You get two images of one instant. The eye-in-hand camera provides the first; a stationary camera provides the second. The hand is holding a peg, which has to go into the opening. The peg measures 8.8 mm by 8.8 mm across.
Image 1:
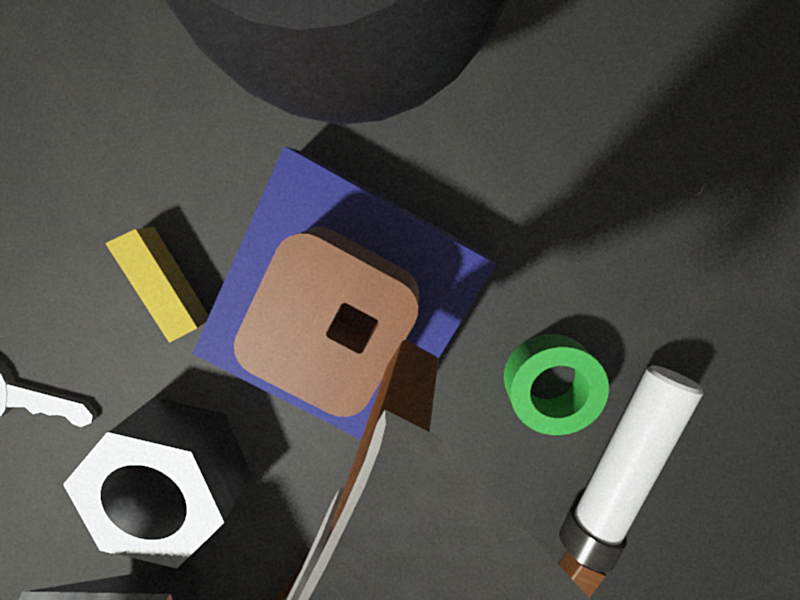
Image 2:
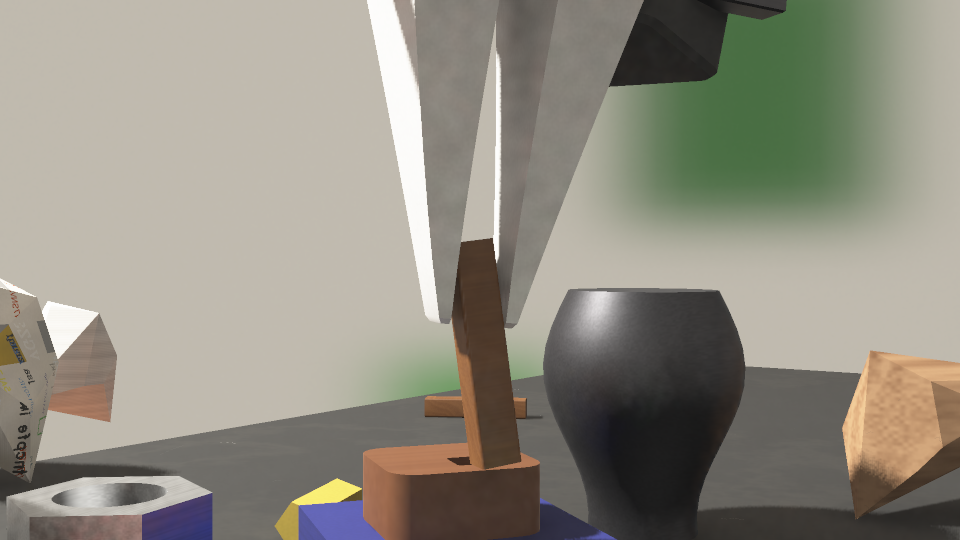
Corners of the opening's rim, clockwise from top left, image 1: (342, 300), (380, 321), (361, 355), (324, 336)
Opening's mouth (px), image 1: (352, 328)
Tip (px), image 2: (495, 462)
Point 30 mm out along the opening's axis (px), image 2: (471, 325)
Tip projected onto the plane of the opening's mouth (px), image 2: (495, 473)
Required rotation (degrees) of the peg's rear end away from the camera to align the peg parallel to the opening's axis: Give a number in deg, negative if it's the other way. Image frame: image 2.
1.2
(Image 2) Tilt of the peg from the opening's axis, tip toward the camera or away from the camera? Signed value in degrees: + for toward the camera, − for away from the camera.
-1.2
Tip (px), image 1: (411, 364)
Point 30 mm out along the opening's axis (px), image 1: (319, 391)
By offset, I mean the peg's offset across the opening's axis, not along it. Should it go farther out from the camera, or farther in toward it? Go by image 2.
Farther out from the camera, 13.8 mm.
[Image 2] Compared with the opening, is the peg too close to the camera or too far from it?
Too close
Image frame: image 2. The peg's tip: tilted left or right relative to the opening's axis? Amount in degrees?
Right, 7.4 degrees
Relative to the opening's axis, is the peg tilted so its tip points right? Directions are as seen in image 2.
Yes
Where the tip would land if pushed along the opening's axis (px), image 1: (412, 359)
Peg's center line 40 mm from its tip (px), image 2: (471, 272)
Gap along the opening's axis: 2.3 mm
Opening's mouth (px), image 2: (471, 460)
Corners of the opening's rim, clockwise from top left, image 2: (445, 458), (483, 455), (497, 462), (458, 465)
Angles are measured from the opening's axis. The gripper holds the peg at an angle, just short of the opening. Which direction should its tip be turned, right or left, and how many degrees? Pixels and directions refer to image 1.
Left, 3.1 degrees
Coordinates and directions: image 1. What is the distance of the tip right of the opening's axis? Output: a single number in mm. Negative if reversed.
14.4
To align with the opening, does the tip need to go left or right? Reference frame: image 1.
Left
